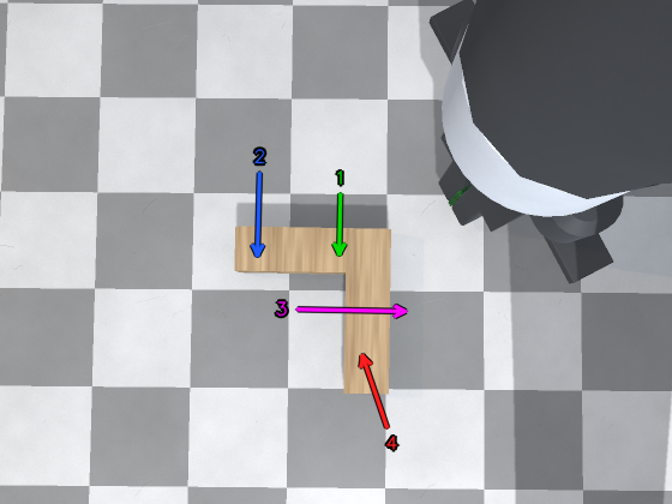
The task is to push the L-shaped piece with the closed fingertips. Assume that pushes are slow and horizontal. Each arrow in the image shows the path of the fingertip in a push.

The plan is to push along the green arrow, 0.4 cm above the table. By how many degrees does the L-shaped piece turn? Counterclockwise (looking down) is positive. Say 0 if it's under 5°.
0
